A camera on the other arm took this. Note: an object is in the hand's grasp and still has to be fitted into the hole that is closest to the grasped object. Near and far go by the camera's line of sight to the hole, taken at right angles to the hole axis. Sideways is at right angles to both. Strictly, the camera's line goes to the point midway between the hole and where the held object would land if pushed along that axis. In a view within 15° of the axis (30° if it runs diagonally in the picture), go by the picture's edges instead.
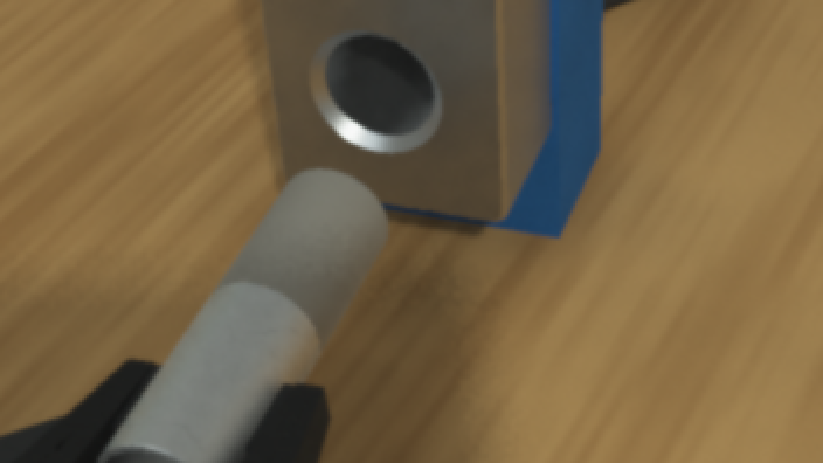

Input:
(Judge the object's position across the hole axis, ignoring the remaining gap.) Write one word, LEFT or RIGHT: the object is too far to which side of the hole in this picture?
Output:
RIGHT
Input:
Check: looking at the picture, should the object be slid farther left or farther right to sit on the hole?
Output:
Farther left
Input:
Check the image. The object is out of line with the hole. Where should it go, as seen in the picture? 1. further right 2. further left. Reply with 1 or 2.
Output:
2
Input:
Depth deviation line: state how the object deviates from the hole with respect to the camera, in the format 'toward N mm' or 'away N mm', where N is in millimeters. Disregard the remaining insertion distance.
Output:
away 9.0 mm
